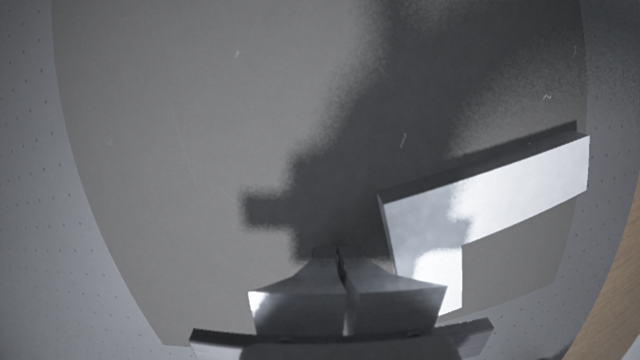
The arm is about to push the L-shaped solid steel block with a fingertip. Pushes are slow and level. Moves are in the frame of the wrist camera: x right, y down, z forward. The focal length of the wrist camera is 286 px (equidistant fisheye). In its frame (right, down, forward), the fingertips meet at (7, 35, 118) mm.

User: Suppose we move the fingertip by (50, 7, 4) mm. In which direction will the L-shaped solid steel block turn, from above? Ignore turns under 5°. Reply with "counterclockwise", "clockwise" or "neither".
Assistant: counterclockwise
